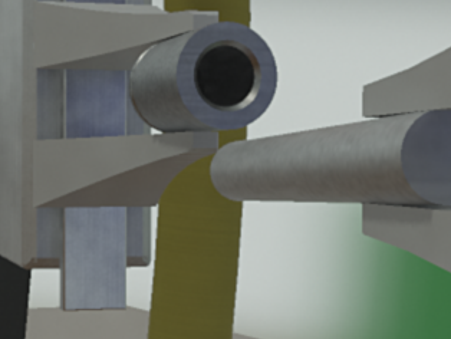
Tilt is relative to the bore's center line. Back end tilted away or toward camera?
toward
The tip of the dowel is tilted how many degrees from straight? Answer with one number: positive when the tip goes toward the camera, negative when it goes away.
-4°
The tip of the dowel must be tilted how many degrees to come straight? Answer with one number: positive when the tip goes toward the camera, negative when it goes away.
+4°
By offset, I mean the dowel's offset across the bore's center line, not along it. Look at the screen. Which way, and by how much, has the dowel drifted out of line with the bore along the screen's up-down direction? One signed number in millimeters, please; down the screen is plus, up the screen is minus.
+17.8 mm
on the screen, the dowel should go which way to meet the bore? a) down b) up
b
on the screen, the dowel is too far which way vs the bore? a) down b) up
a
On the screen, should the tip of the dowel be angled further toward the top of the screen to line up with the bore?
Yes
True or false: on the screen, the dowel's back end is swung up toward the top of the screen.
True
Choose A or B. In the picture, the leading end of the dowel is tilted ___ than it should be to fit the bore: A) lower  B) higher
A
